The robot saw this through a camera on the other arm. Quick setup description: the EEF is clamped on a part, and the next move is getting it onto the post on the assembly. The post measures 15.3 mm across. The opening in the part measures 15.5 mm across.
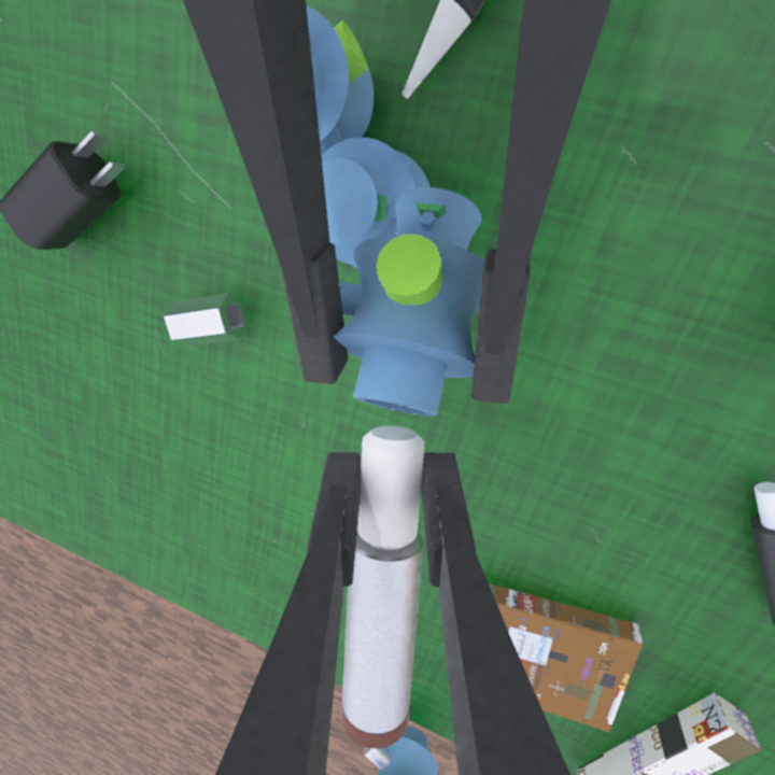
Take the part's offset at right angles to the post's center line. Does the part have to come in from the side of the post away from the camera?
No

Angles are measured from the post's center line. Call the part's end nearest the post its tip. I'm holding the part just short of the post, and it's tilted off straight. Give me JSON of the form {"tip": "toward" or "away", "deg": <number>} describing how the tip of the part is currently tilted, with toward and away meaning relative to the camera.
{"tip": "toward", "deg": 20}

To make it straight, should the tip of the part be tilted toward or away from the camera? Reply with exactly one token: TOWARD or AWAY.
AWAY

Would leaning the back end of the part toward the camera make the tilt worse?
No

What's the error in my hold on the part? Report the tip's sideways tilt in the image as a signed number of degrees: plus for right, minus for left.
-9°
